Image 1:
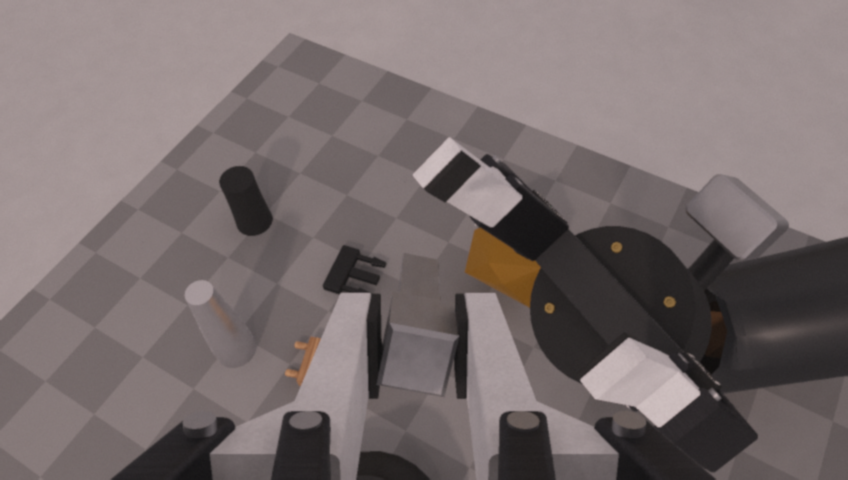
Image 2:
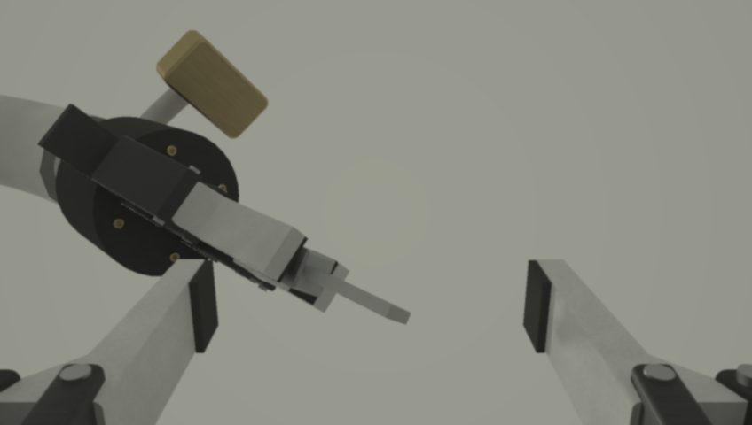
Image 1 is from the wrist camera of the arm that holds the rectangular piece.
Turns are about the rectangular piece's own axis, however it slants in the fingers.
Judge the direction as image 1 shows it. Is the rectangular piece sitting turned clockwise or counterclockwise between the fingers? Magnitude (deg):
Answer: Clockwise, 12°
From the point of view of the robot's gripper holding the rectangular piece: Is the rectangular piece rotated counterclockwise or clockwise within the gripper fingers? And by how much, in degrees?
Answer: Clockwise, 12°
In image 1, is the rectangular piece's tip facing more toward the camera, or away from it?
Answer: Away
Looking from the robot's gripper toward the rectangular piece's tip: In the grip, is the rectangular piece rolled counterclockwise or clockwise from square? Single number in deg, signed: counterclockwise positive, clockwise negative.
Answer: -12
